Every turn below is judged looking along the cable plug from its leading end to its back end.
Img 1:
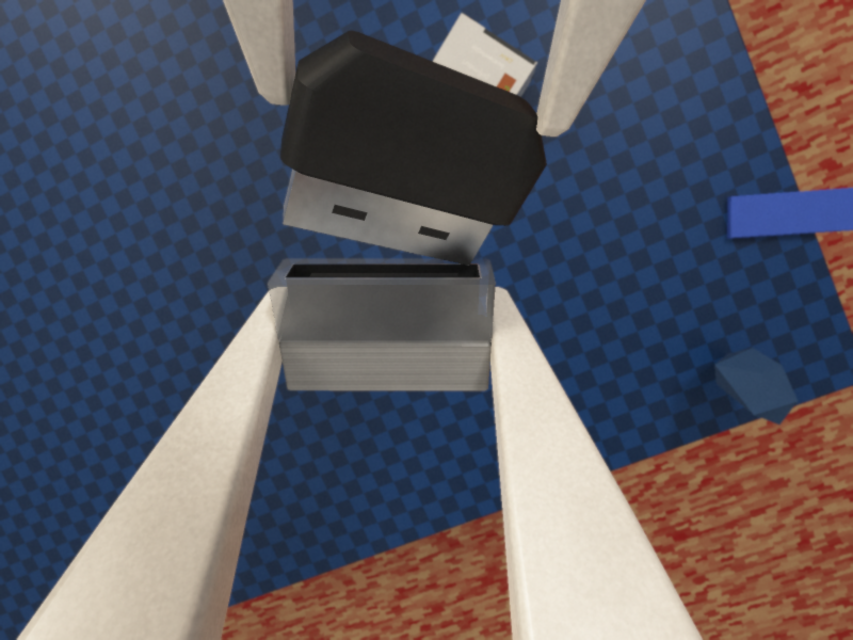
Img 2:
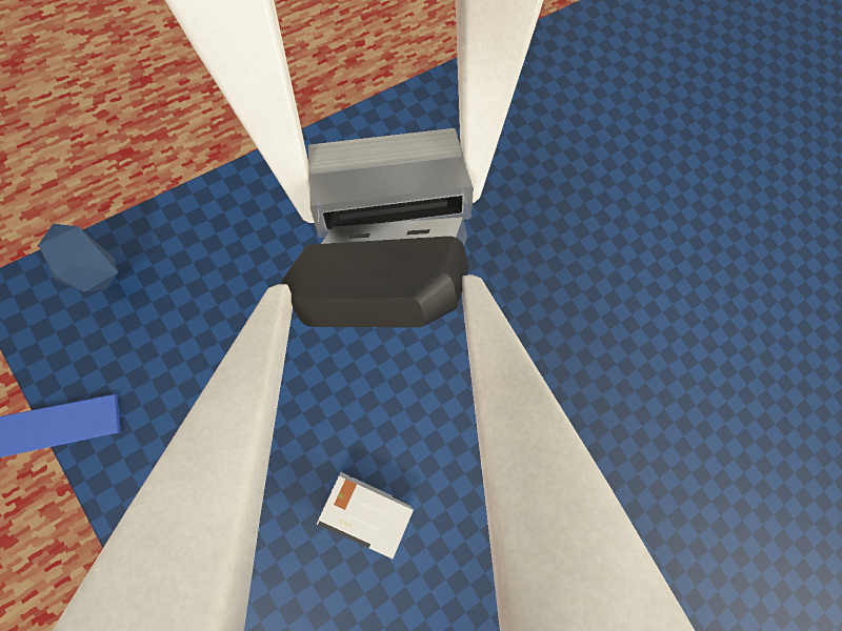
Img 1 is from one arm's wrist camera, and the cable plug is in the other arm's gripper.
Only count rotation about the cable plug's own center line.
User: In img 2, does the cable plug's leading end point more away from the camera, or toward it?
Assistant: away
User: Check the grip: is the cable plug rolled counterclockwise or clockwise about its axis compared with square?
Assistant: clockwise
